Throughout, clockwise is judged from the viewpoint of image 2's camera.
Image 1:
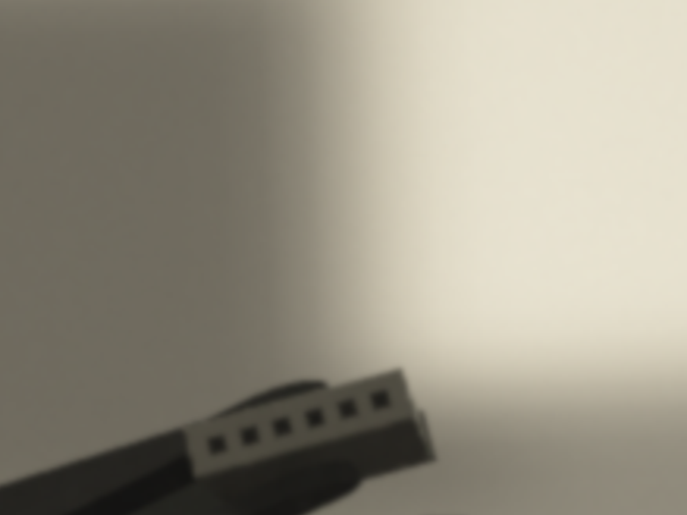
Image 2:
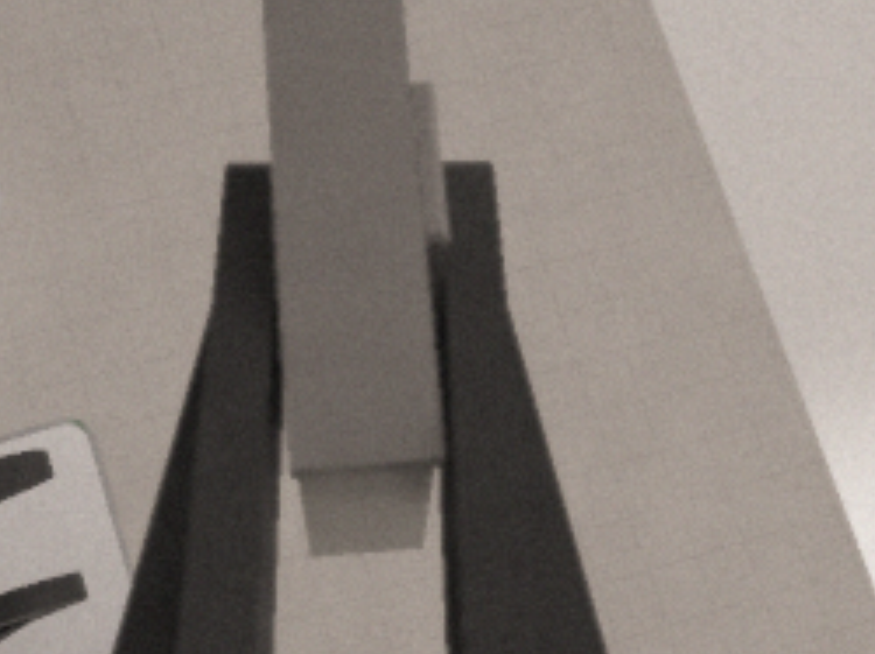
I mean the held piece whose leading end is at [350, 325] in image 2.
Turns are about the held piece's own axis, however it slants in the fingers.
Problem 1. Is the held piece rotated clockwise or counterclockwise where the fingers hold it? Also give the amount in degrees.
counterclockwise, 4°
